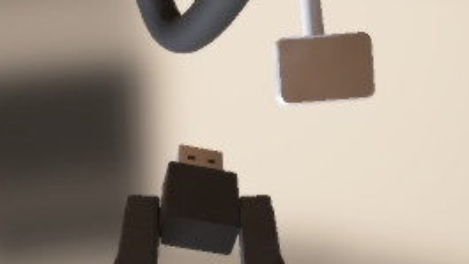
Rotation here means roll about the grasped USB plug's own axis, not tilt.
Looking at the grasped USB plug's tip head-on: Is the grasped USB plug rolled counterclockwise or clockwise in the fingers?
counterclockwise
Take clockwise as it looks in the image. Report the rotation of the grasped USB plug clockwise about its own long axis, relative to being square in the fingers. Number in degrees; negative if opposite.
13
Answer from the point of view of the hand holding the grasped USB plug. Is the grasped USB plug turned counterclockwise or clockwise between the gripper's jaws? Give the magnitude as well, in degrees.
13° clockwise
